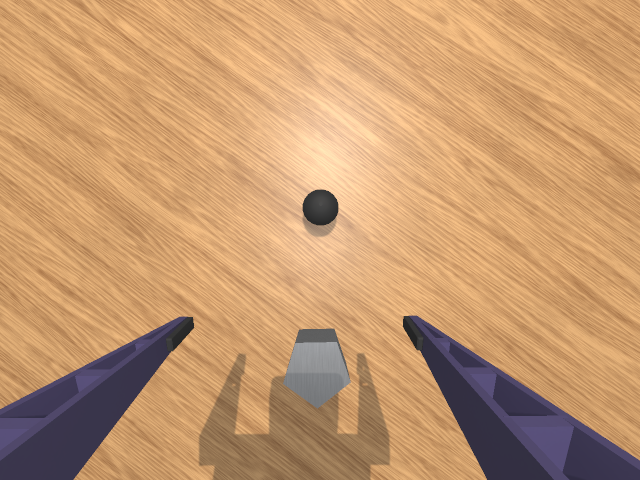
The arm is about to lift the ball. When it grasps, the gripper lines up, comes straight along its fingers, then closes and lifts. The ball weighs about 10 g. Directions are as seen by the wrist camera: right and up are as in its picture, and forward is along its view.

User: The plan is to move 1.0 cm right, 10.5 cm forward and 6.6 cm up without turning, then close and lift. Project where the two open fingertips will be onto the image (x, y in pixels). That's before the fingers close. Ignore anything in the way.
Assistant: (265, 207) and (374, 207)

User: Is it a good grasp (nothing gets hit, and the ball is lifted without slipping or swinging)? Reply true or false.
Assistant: true
